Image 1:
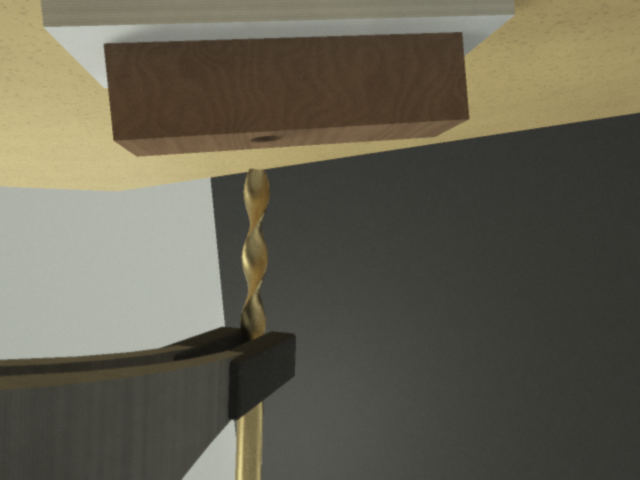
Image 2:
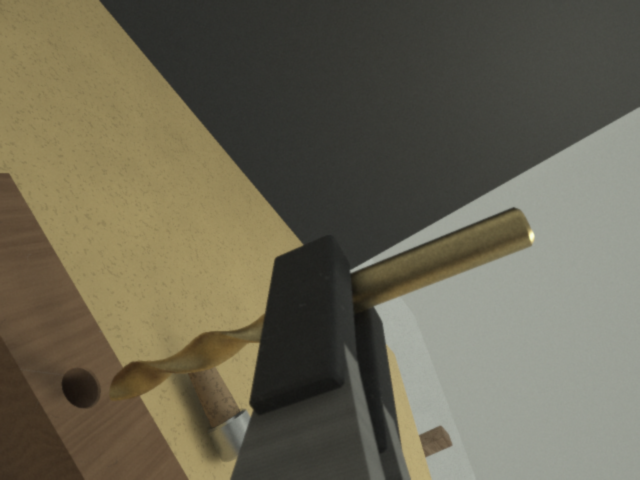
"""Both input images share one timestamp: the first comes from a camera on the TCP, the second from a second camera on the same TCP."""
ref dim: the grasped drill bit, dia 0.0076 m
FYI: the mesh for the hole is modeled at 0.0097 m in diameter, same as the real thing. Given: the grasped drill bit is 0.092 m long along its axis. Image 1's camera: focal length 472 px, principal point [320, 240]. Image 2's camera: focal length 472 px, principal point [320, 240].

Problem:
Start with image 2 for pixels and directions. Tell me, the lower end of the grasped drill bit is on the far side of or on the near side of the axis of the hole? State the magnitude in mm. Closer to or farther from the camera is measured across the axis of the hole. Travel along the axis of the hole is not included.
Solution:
near side, 1 mm

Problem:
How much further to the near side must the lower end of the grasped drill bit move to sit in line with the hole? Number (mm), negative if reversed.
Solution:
-1

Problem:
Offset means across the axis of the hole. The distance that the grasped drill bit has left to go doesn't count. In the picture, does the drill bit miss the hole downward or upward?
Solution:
It misses downward in the picture.

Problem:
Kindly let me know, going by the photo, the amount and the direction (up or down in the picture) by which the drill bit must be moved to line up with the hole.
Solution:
Up, 4 mm

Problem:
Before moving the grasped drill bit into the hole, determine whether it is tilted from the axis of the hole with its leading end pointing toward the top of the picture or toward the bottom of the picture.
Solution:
up

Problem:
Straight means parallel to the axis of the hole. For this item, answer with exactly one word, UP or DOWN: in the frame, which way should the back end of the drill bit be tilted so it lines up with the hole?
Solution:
UP
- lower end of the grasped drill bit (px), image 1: [257, 170]
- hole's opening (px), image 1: [267, 139]
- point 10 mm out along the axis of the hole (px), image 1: [271, 173]
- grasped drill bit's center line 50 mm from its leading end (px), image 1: [252, 343]
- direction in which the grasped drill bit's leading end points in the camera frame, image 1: [0.03, -1.00, -0.01]
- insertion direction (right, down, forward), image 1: [-0.09, -1.00, -0.03]
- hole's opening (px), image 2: [81, 386]
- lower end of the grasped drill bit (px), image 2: [116, 386]
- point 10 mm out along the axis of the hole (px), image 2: [113, 367]
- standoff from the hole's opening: 9 mm
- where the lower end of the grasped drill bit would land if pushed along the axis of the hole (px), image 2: [88, 402]
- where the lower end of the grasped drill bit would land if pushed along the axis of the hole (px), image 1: [254, 139]

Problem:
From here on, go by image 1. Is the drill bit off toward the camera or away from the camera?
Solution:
toward the camera

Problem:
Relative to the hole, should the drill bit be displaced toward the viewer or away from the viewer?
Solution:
Away from the viewer
